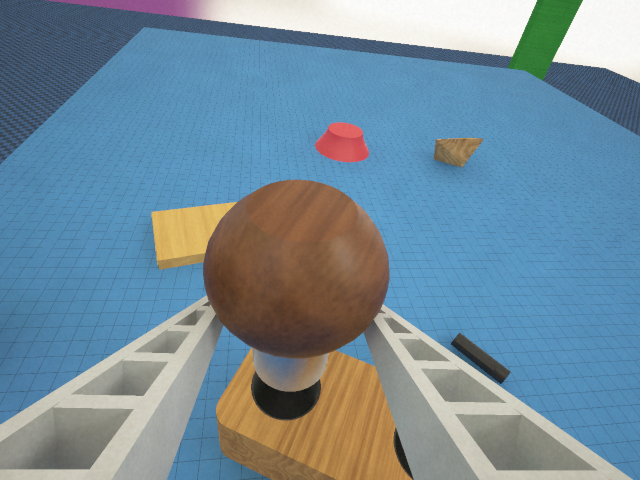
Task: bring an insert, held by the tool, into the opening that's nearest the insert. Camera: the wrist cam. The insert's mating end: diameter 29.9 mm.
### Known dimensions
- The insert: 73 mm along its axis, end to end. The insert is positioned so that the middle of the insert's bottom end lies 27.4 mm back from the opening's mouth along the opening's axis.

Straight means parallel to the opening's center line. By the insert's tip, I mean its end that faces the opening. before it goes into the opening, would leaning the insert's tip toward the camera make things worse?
yes

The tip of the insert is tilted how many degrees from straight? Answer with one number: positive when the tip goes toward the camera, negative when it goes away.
+1.9°

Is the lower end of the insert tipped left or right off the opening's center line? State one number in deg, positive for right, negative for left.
2.0

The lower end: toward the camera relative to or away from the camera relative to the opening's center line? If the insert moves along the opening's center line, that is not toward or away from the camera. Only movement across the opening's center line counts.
toward
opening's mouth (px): [286, 384]
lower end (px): [290, 358]
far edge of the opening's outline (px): [290, 355]
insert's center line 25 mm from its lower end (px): [293, 318]
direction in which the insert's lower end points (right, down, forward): [-0.10, 0.78, 0.62]
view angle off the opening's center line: 27.8°
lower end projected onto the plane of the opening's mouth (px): [285, 391]
